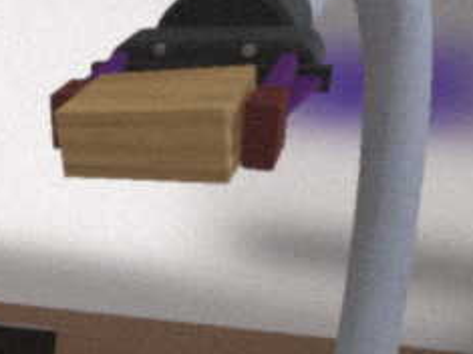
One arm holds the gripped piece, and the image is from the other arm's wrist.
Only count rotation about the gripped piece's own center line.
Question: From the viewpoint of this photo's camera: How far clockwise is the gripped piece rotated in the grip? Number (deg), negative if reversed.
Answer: -5
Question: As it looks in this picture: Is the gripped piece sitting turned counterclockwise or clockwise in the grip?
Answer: Counterclockwise
